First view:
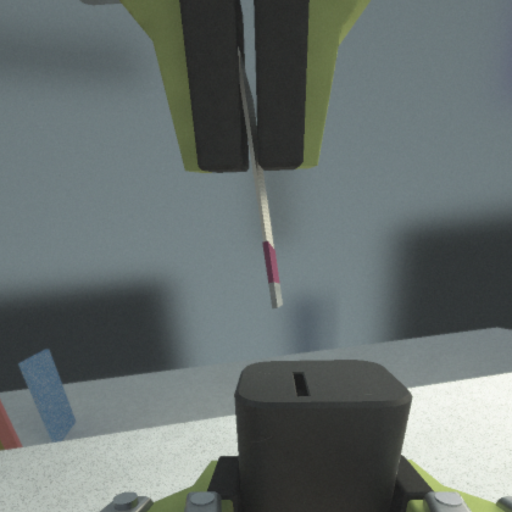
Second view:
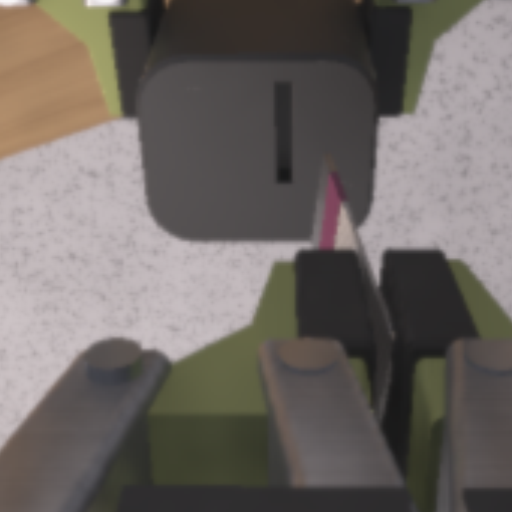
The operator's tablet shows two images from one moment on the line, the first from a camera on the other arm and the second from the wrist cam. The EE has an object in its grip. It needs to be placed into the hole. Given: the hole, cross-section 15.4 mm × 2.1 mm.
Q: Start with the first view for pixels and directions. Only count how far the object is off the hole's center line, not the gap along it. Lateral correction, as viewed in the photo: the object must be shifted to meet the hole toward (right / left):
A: Right

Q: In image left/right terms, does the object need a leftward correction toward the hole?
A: No

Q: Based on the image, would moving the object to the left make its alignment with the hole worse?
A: Yes

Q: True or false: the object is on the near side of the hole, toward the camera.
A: False

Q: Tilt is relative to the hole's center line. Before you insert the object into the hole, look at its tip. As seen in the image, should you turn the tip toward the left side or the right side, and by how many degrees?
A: The left side, 8.9 degrees

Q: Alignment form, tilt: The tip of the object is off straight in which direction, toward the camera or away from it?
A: The tip is off straight by 4.0° toward the camera.

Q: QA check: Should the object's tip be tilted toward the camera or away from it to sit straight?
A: The tip should be tilted 4.0° away from the camera.
